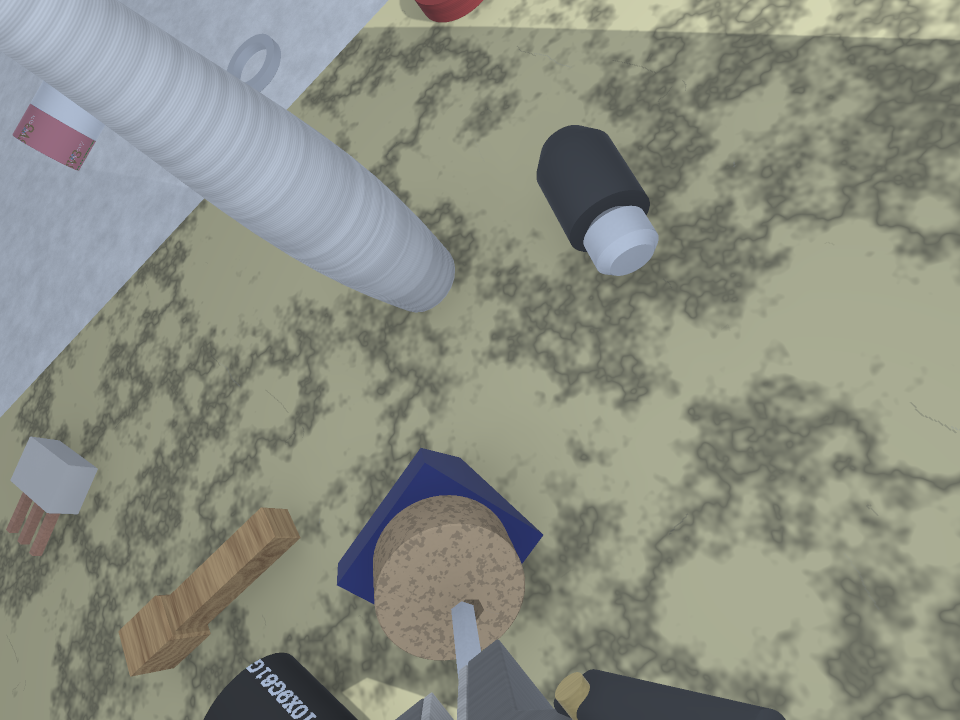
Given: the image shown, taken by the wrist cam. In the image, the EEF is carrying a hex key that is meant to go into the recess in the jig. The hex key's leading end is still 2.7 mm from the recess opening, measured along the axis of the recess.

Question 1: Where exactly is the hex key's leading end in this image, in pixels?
(463, 612)
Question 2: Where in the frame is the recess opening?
(470, 610)
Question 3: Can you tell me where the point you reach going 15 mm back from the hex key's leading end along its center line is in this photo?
(468, 650)
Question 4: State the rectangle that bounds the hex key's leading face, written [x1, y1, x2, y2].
[451, 600, 474, 623]
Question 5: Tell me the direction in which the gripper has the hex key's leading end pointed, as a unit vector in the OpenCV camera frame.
[-0.10, -0.16, 0.98]
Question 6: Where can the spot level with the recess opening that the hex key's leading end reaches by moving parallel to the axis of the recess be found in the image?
(461, 605)
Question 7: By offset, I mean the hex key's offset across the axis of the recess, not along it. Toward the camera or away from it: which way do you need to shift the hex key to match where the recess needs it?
Away
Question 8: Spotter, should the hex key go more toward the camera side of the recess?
No
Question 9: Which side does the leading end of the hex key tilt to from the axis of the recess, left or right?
right
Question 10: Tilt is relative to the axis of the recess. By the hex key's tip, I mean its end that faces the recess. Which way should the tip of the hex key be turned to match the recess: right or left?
Left
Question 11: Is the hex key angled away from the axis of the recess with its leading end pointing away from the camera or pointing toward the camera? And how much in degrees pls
away, 5°
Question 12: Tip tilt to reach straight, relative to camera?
5° toward the camera.
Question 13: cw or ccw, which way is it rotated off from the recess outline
cw
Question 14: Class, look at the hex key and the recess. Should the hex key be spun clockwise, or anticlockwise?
anticlockwise
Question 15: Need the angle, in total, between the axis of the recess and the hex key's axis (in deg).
6°
